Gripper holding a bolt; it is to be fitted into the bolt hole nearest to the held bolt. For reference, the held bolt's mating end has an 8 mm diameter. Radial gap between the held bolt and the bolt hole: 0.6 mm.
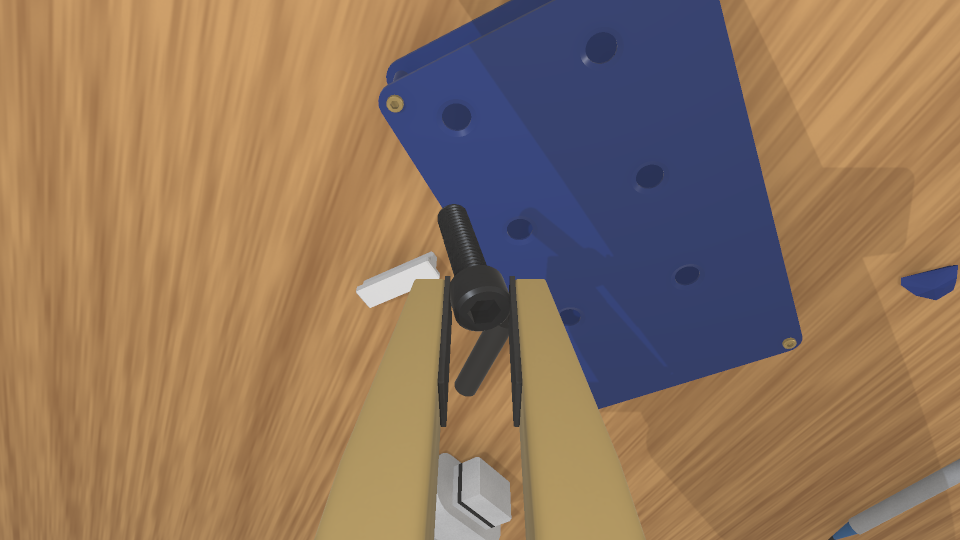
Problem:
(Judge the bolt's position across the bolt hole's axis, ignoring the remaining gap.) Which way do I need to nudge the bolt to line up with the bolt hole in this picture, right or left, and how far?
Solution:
Left, 1 mm

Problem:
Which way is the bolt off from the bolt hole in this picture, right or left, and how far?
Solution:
Right, 1 mm

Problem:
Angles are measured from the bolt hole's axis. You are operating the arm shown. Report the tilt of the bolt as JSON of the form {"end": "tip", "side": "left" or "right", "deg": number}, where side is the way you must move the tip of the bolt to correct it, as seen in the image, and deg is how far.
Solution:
{"end": "tip", "side": "right", "deg": 12}

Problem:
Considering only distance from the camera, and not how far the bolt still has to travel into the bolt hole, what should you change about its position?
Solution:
Move it closer to the camera
